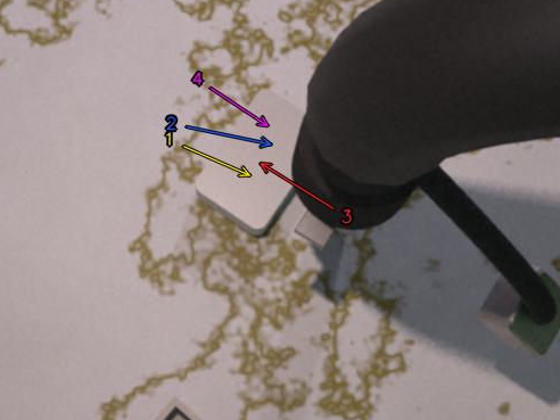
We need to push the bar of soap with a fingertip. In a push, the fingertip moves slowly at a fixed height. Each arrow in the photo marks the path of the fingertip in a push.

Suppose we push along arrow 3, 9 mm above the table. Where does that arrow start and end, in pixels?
From [333, 208] to [261, 163]

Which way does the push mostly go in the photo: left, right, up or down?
left

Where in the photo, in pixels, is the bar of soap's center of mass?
[261, 162]

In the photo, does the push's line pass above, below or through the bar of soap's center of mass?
Through it

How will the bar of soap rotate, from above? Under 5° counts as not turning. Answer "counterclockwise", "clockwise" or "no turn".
no turn
